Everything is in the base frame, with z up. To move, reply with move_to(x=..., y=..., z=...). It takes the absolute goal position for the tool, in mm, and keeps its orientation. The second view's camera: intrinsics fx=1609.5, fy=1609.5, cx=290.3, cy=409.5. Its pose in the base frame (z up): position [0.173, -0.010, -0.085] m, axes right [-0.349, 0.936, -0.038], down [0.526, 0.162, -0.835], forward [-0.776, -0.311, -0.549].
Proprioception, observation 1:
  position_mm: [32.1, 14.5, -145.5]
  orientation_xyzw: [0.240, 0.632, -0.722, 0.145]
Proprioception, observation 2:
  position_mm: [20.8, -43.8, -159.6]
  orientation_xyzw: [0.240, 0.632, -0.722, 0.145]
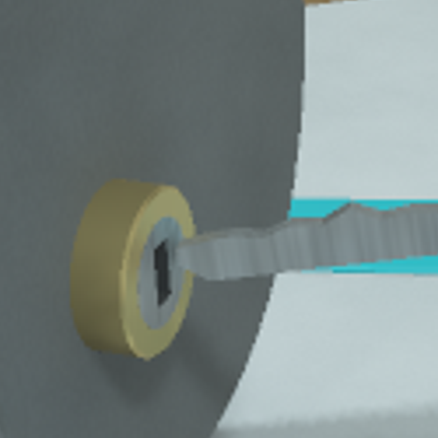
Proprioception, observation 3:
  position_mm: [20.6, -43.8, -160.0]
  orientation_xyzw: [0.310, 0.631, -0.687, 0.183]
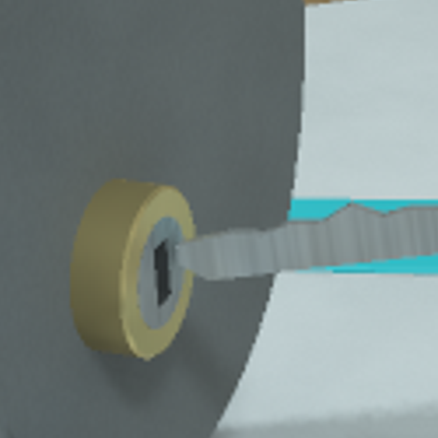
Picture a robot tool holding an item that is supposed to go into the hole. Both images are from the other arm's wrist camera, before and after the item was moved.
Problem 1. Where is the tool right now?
[20.6, -43.8, -160.0]

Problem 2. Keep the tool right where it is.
move_to(x=20.6, y=-43.8, z=-160.0)

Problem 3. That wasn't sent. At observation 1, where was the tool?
[32.1, 14.5, -145.5]
